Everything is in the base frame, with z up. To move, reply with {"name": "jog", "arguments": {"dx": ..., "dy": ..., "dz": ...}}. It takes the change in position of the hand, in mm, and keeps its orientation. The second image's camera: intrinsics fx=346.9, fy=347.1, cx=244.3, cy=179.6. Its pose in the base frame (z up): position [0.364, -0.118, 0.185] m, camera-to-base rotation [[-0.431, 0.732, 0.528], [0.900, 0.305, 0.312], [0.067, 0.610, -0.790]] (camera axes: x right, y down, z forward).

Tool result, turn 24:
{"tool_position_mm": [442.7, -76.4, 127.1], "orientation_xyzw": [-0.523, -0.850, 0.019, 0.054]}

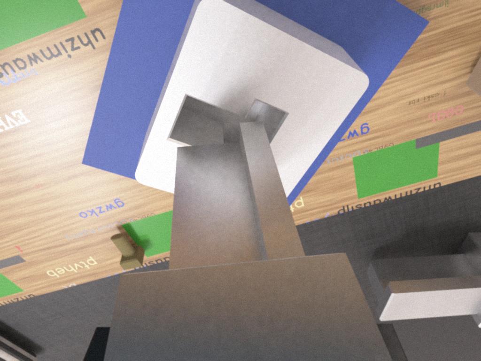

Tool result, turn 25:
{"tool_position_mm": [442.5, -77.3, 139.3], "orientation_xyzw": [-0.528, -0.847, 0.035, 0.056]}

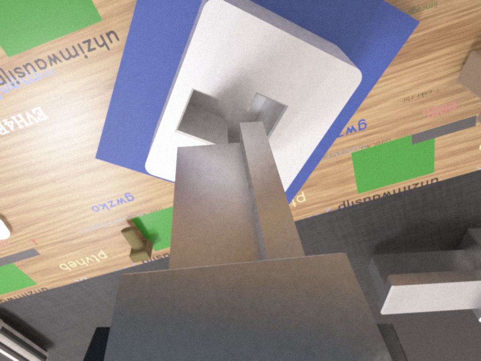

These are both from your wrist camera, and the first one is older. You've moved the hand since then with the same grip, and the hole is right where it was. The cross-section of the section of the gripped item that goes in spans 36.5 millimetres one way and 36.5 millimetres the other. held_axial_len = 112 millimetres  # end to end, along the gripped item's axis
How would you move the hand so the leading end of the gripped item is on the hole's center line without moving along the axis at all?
{"name": "jog", "arguments": {"dx": -6.8, "dy": 0.3, "dz": 0.0}}
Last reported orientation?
[-0.528, -0.847, 0.035, 0.056]
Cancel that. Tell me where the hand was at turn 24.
[442.7, -76.4, 127.1]
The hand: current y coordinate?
-77.3 mm
